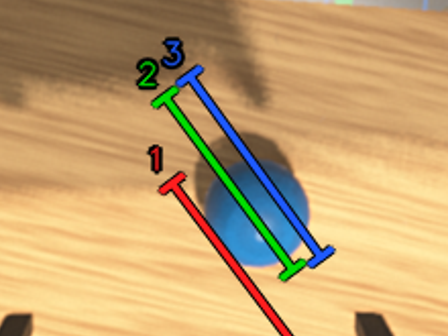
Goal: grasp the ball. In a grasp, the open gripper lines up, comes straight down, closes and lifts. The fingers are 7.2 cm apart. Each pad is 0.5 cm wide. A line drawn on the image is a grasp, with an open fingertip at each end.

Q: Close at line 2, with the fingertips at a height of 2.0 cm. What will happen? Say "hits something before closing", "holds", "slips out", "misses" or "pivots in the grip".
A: holds
